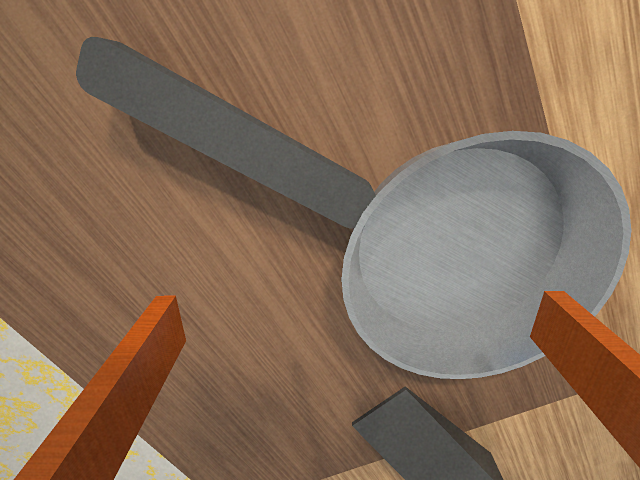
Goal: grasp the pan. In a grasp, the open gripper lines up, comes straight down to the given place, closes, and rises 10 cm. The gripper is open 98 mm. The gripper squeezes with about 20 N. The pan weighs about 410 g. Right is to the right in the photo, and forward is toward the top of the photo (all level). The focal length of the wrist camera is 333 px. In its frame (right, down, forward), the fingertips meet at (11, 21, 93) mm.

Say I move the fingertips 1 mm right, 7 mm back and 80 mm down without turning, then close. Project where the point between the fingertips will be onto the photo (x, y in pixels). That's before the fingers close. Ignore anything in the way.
(343, 227)

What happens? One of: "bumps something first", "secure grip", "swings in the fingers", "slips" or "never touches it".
swings in the fingers

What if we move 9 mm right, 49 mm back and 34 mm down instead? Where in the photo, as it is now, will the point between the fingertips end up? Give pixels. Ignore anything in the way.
(365, 357)

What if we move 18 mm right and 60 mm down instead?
(385, 230)

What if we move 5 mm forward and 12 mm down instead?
(353, 277)

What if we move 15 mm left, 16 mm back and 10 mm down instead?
(307, 336)
